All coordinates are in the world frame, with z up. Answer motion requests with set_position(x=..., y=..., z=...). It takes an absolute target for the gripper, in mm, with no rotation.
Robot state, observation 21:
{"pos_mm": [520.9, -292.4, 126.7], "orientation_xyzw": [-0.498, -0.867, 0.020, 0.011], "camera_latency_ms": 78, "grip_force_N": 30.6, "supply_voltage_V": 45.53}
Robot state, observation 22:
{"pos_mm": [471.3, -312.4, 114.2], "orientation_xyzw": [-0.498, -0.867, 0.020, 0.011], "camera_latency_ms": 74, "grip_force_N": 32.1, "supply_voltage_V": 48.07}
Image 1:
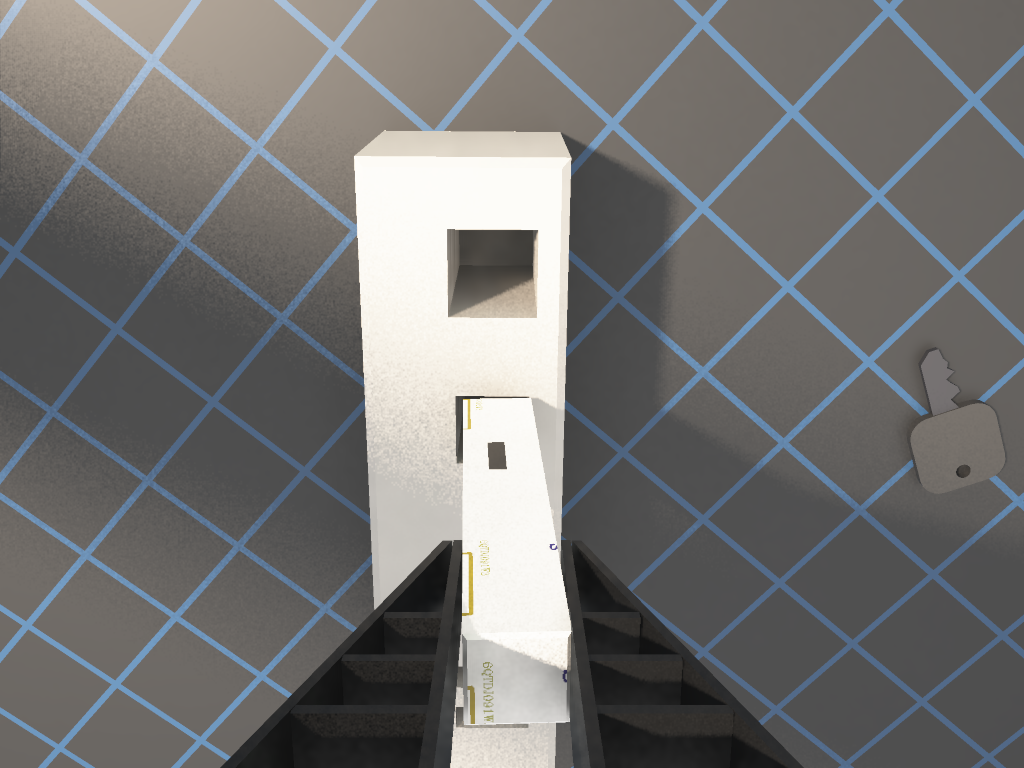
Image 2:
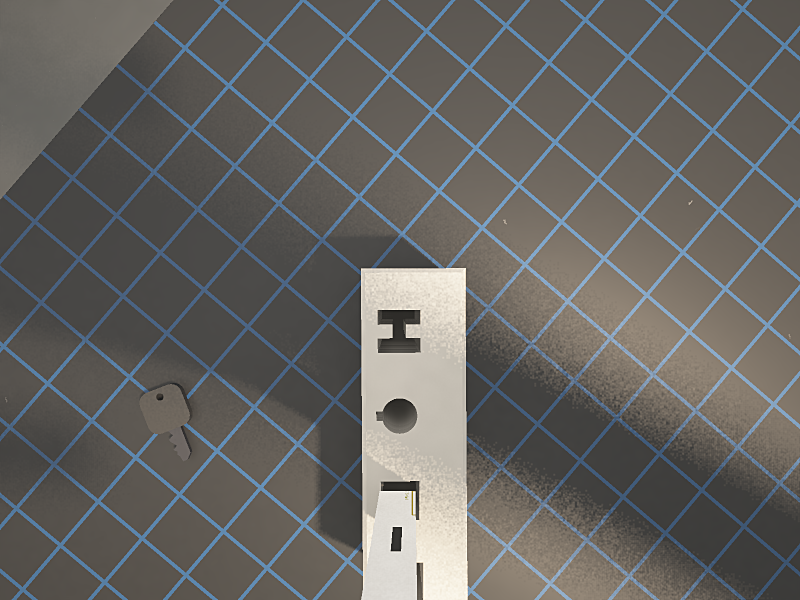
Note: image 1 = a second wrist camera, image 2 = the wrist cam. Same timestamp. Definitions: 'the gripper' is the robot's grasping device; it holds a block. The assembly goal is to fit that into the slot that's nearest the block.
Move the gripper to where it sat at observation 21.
set_position(x=520.9, y=-292.4, z=126.7)

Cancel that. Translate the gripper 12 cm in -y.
set_position(x=471.3, y=-432.4, z=114.2)
